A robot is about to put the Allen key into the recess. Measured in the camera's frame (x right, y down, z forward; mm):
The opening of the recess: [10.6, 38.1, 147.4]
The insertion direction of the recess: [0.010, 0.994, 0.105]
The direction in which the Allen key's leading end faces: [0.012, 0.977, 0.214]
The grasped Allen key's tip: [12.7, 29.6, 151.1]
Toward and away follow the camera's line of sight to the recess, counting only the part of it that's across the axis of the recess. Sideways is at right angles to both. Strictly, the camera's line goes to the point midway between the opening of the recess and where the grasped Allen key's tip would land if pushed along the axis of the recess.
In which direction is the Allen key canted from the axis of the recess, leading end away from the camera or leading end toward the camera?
Away

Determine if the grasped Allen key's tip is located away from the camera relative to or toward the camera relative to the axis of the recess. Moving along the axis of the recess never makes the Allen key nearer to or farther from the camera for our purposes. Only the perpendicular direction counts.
Away

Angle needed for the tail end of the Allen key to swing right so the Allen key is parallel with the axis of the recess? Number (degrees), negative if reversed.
0

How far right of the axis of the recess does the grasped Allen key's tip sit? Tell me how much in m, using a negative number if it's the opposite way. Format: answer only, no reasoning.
0.0018
